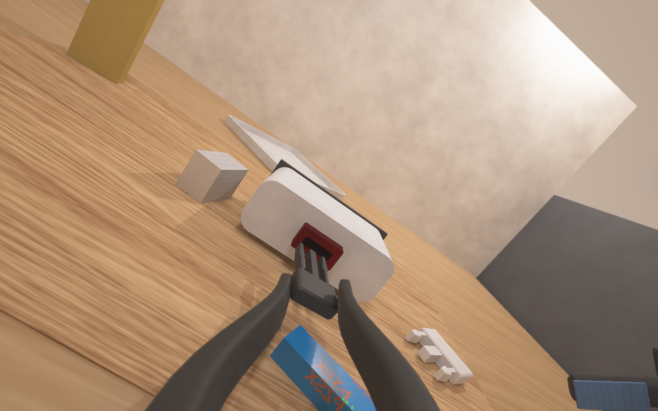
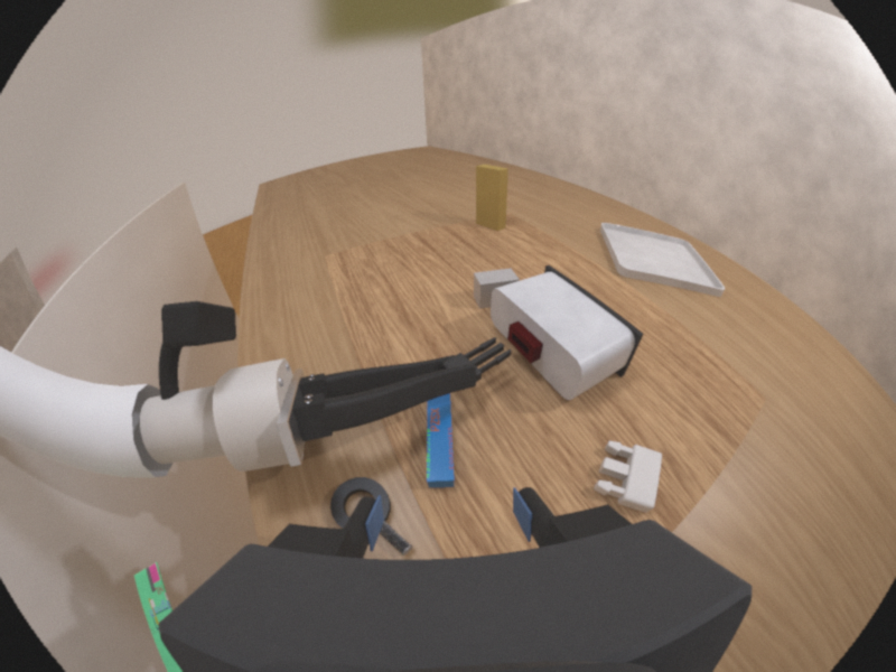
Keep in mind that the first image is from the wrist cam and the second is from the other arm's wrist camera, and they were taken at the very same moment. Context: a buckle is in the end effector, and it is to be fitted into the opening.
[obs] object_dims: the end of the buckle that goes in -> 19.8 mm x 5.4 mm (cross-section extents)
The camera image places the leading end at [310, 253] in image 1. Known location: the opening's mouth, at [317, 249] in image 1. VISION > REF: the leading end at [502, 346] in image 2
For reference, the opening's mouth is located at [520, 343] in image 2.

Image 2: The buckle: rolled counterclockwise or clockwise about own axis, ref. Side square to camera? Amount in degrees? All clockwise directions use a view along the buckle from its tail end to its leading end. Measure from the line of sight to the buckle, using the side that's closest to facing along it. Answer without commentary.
Counterclockwise, 33°
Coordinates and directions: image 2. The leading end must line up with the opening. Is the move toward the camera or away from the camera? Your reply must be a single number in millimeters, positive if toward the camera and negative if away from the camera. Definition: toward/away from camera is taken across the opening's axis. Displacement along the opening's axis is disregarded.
2.9
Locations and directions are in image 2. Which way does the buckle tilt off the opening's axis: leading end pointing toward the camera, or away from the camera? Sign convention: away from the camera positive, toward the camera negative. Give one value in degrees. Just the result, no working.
4
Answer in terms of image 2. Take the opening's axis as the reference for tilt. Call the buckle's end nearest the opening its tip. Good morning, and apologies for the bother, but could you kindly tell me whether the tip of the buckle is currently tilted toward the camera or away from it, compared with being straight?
Away
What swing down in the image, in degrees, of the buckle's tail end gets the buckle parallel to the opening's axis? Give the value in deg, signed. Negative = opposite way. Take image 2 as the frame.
-8
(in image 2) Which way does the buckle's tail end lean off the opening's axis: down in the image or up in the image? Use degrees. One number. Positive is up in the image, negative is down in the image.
-8
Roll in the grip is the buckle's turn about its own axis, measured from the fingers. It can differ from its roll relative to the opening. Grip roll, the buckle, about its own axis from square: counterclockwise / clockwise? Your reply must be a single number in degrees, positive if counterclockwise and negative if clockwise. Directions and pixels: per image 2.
-32
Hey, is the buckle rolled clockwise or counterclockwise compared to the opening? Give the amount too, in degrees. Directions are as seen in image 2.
Clockwise, 2°
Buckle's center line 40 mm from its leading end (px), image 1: [314, 296]
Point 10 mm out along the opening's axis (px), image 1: [316, 255]
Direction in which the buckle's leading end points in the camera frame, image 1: [-0.10, -0.37, 0.92]
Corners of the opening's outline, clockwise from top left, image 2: [512, 332], [529, 349], [528, 355], [511, 338]
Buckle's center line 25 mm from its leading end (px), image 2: [476, 362]
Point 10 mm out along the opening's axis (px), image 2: [508, 348]
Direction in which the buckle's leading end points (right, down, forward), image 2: [0.81, -0.43, 0.40]
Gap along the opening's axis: 12.5 mm
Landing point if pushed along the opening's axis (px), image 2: [516, 340]
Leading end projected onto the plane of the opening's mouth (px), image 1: [311, 245]
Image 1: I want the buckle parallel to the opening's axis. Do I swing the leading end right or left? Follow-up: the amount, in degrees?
Right, 7°
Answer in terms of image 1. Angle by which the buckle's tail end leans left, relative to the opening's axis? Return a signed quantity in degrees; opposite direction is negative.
-7
